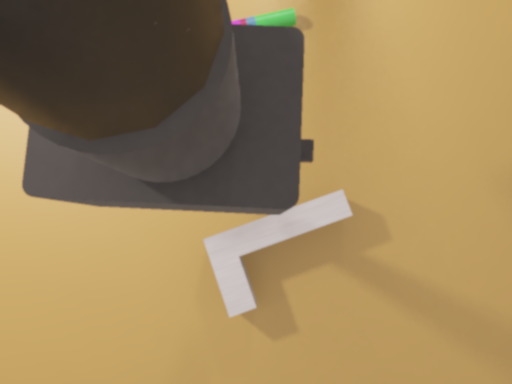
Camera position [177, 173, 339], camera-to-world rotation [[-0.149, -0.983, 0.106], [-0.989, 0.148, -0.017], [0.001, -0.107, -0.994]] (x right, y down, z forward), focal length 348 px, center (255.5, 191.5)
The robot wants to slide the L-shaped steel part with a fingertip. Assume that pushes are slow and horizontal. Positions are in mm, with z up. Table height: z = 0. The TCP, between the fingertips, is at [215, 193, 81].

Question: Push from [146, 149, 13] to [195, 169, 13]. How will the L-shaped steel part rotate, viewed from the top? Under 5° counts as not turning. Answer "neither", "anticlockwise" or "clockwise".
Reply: anticlockwise
